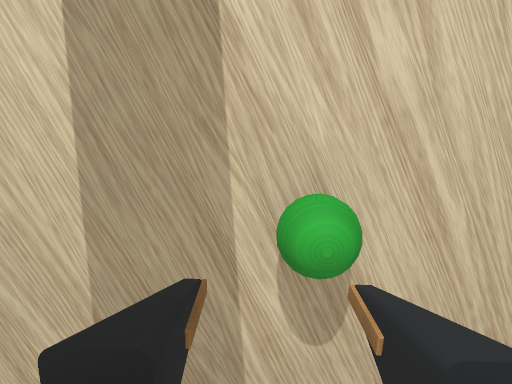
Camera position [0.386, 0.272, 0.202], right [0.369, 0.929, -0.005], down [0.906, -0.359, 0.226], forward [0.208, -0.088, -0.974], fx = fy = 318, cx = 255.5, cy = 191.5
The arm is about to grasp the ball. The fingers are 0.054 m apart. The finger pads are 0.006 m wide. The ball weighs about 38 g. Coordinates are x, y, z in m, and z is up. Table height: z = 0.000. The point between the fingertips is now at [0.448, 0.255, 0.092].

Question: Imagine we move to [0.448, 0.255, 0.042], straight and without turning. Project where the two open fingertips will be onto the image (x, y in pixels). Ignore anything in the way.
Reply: [221, 237] and [322, 241]

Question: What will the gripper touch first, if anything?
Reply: The ball

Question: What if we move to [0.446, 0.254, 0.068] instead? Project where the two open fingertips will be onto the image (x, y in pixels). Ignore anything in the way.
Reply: [210, 256] and [329, 260]

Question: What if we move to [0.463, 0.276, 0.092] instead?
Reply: [271, 301] and [411, 306]

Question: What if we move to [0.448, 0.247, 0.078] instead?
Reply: [194, 275] and [320, 280]
